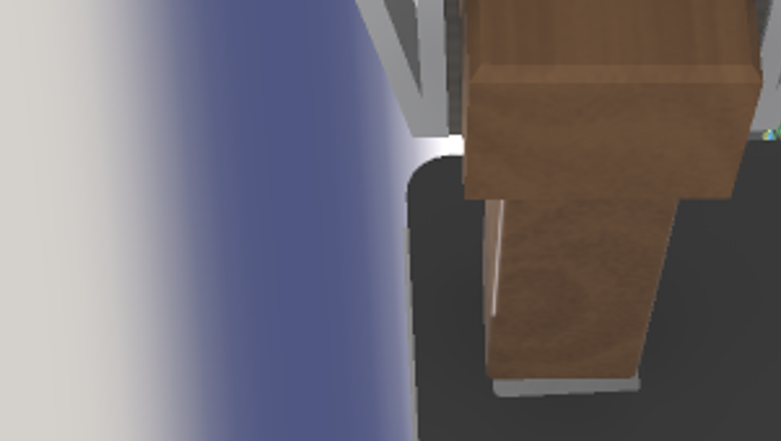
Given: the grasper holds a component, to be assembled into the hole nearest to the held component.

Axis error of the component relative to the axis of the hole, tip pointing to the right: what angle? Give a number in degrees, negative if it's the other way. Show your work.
Tip at [558, 317]
50 mm back along its center line: [600, 20]
If it were straight, that would be at [580, 19]
The difference has a component of 20.1 px to the right
At about 11.82 px/mm, that's 20.1 / 11.82 = 1.7 mm
Its rear end leans asin(1.7 / 50) = 2° that way, so its tip points to the left
=> -2
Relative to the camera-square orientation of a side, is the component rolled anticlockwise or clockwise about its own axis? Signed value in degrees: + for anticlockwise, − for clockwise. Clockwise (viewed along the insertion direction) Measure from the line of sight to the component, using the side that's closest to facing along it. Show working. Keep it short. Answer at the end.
Across its tip, its midline runs from [493, 318] to [622, 317]
Square to the camera, that would run from [493, 308] to [622, 326]
So it's rolled about 10° anticlockwise
=> 10
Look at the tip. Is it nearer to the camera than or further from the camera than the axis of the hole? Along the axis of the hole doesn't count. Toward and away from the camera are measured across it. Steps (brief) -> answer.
Tip at [558, 317], hole at [564, 326]
Gap along the axis ≈ 0.4 mm
Pushed straight in, it lands at [558, 319]
Its miss has a component of 6.4 px further from the camera
Scale that way ≈ 7.82 px/mm
Offset = 6.4 / 7.82 = 0.8 mm
=> Further
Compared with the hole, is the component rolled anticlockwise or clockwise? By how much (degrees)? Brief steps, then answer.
Across its tip, its midline runs from [493, 318] to [622, 317]
Matched to the hole, that would run from [493, 319] to [622, 315]
So it's rolled about 2° clockwise
=> 2° clockwise
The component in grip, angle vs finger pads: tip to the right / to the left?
Left
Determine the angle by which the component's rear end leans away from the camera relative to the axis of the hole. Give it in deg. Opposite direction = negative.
0
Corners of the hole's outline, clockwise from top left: [484, 265], [632, 258], [646, 389], [493, 397]
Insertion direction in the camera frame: [-0.01, 0.37, 0.93]
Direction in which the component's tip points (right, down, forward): [-0.04, 0.37, 0.93]
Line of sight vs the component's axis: 30°
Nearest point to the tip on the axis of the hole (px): [564, 324]
